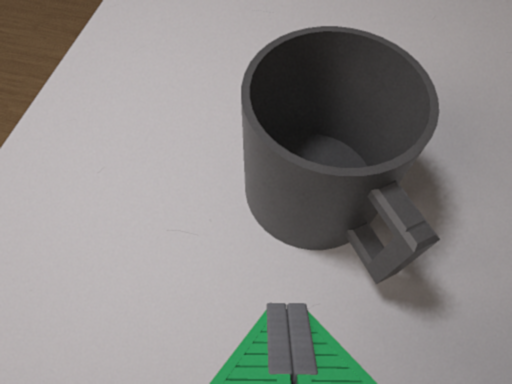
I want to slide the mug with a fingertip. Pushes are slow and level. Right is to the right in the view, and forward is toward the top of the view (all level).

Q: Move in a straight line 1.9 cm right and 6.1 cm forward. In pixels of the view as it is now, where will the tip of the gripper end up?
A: (327, 164)

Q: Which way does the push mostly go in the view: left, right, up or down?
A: up

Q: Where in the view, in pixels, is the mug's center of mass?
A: (326, 164)

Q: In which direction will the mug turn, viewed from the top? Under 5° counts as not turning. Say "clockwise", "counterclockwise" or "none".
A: none
